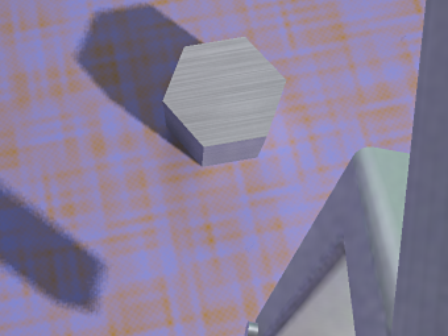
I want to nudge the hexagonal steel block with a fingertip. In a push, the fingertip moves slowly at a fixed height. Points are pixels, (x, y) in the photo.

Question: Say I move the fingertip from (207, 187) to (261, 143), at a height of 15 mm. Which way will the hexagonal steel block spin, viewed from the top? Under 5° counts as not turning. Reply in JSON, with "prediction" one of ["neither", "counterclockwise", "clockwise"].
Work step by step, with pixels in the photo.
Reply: In the photo, it goes mostly right.
The center of mass is at (222, 104). Projected to the push's height, it's at (223, 100).
The push's line passes below the center of mass.
Pushing right, below the center of mass, turns it counterclockwise.
Answer: {"prediction": "counterclockwise"}
